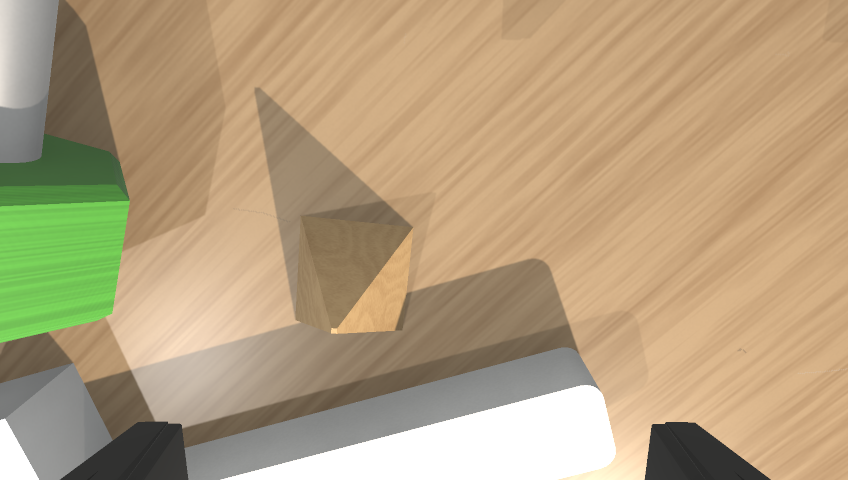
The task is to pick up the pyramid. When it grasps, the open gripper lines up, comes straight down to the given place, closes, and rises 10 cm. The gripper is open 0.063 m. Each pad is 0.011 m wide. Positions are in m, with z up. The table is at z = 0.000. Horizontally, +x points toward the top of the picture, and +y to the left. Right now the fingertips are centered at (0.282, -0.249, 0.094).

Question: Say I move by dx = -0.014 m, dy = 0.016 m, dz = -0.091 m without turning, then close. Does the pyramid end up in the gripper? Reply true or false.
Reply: true

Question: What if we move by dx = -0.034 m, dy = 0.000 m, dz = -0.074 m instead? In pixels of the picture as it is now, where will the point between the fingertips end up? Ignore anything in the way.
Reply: (418, 394)

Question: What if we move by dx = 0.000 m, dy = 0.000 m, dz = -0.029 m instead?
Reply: (417, 357)
